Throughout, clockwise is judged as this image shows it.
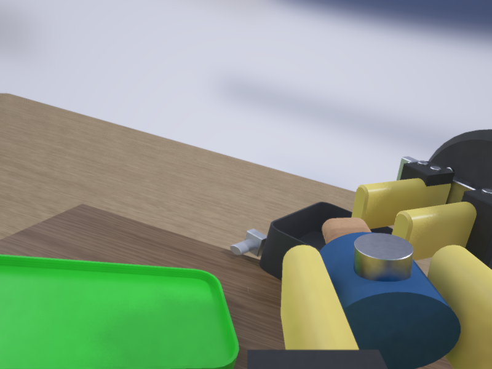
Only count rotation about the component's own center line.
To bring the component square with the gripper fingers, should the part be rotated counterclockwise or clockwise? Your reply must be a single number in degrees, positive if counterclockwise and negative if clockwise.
-5
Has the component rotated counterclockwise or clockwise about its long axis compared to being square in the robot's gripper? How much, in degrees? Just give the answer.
Counterclockwise, 5 deg
